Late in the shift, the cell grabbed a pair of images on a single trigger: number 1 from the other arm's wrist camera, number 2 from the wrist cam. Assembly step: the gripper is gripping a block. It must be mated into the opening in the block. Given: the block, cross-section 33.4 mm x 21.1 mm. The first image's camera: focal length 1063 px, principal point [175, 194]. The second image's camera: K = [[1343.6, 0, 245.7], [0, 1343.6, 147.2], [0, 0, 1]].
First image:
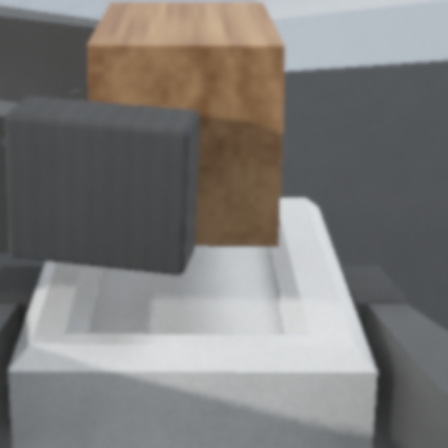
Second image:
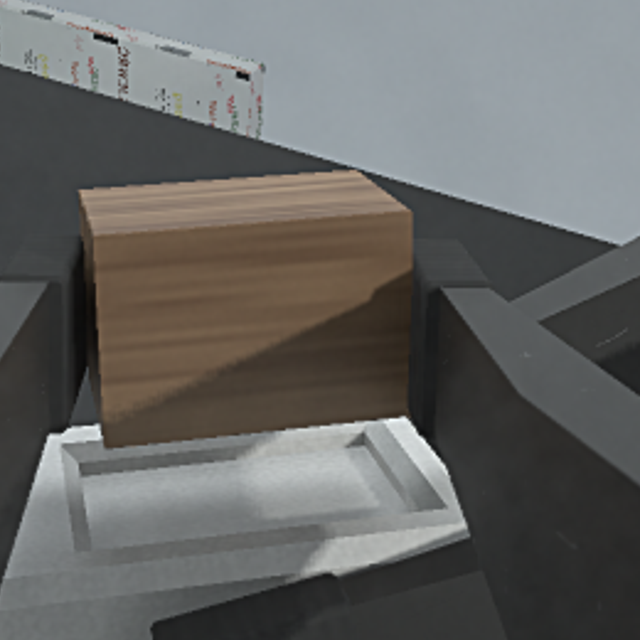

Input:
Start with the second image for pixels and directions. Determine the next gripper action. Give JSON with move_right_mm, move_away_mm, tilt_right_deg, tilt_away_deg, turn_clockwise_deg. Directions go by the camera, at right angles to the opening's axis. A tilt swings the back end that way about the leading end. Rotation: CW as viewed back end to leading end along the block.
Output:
{"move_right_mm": -0.4, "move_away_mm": 0.1, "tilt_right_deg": 0, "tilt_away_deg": 0, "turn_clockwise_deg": 0}
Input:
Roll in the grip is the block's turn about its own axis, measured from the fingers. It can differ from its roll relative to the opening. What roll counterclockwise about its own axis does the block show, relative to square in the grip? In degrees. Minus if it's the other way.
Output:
+10
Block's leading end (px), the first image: [186, 201]
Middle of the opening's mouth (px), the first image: [187, 268]
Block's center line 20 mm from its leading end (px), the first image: [186, 45]
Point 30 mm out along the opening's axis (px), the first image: [187, 40]
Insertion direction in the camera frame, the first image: [0.00, 0.95, 0.31]
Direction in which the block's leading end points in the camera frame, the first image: [0.00, 0.95, 0.31]
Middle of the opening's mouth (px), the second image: [241, 474]
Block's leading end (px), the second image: [243, 396]
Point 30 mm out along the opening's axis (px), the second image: [233, 221]
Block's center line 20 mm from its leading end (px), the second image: [237, 226]
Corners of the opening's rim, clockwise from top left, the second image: [77, 448], [364, 418], [424, 502], [93, 541]
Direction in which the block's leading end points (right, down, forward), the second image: [0.03, 0.98, 0.20]
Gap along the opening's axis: 9 mm
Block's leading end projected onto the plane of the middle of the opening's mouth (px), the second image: [245, 474]
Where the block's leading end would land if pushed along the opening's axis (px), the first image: [186, 269]
